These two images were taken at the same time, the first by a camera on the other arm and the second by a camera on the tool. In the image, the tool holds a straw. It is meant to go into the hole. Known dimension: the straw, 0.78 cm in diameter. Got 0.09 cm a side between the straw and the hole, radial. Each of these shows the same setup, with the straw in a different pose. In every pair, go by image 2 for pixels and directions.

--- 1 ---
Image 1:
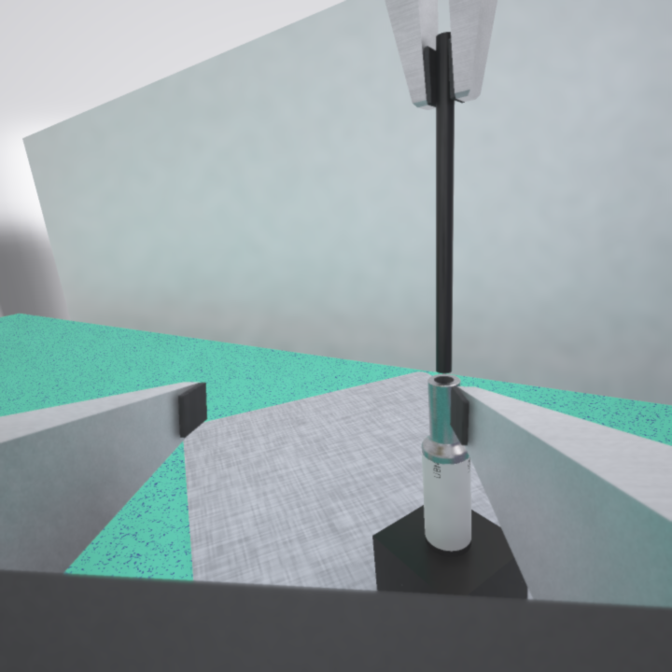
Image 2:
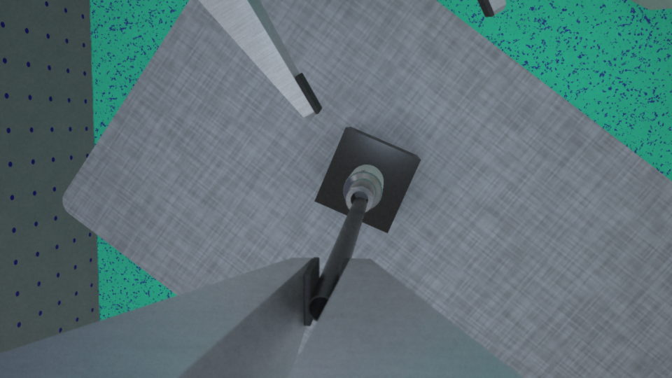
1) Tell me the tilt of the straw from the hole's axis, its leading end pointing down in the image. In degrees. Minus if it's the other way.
-2
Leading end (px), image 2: (360, 204)
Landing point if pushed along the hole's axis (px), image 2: (360, 203)
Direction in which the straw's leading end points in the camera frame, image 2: [0.11, -0.18, 0.98]

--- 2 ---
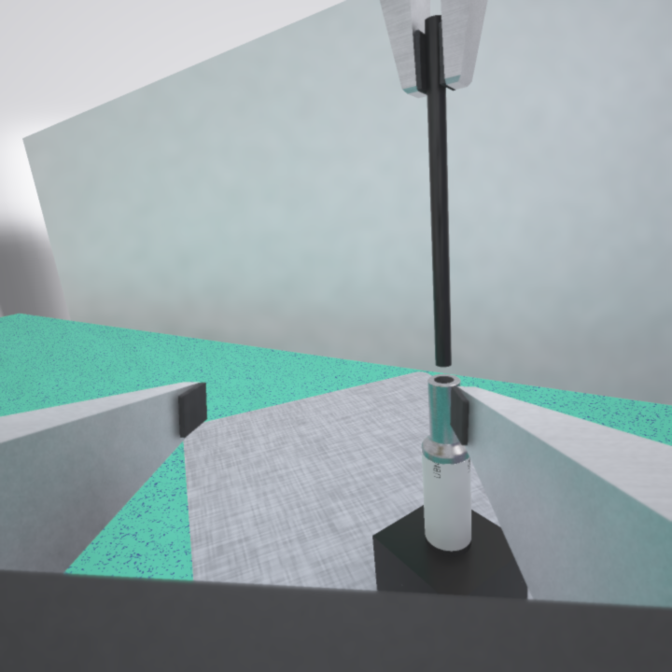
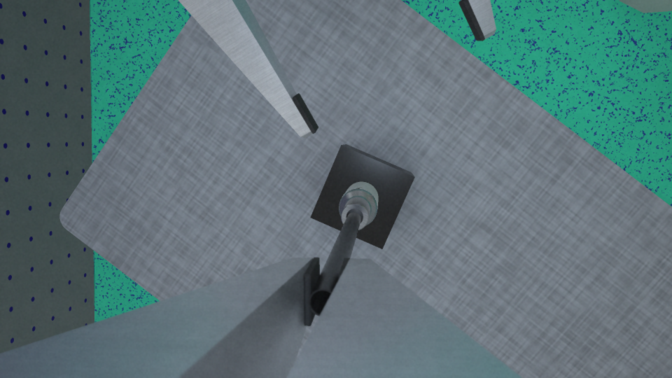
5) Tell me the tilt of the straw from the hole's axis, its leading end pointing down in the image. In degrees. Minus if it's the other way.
0
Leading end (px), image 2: (353, 219)
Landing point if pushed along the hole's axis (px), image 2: (354, 217)
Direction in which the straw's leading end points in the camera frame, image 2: [0.09, -0.11, 0.99]
